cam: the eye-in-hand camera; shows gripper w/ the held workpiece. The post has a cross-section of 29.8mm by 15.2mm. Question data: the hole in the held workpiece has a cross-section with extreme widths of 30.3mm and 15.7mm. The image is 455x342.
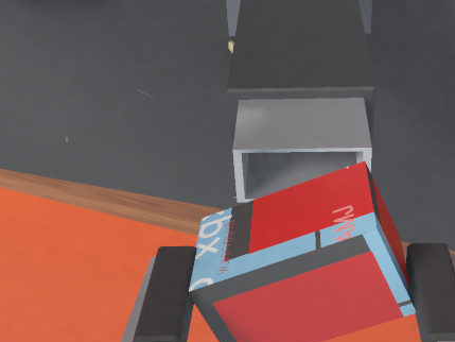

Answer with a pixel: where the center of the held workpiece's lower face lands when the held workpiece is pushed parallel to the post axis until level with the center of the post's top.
(300, 168)

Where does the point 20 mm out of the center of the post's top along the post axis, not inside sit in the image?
(304, 247)

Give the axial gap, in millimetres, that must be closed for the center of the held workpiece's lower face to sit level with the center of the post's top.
16.5 mm

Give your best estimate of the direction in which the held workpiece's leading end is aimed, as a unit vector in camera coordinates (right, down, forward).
[0.01, -0.38, 0.92]

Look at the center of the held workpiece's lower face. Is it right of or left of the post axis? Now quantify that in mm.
left, 0.5 mm

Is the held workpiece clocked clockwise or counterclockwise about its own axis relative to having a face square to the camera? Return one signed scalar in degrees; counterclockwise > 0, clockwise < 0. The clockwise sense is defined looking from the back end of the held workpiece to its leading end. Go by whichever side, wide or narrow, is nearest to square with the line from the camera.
22

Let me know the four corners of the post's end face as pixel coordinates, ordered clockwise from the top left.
(232, 149), (372, 147), (369, 200), (237, 202)

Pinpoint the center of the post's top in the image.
(302, 175)

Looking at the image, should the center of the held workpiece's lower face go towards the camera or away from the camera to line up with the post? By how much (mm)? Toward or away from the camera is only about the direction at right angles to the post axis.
away, 2.1 mm

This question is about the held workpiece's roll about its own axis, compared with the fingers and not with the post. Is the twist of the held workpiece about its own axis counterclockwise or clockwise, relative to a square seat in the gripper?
counterclockwise

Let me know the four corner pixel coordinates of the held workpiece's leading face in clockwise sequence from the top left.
(201, 217), (364, 159), (399, 235), (243, 287)

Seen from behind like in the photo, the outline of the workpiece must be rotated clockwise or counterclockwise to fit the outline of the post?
clockwise

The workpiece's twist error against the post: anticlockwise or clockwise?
The twist error is anticlockwise.

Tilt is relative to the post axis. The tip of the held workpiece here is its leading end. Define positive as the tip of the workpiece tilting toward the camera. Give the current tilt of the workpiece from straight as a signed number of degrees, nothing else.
-6

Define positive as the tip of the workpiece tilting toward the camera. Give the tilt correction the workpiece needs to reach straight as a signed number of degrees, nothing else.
6

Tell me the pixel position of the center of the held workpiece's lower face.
(301, 226)

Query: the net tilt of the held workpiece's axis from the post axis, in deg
6°
